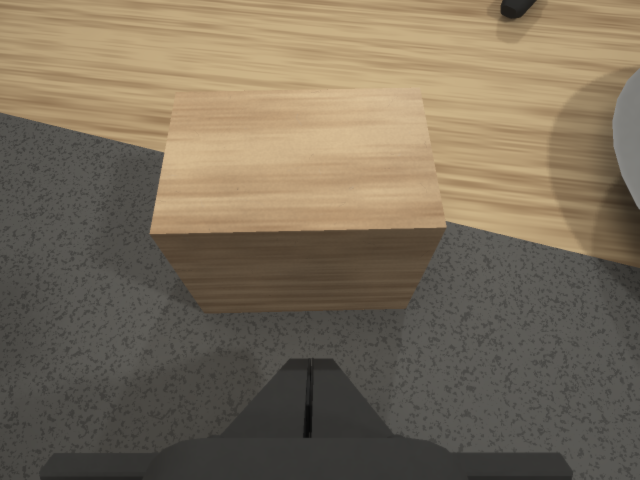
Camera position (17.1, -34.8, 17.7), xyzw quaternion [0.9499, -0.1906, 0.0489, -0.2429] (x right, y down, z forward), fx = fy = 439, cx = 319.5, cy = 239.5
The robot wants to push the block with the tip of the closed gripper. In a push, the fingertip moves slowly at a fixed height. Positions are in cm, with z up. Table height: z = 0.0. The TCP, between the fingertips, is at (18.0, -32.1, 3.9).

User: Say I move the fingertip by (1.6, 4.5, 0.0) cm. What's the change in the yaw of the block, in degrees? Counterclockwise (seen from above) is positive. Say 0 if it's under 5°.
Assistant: 0
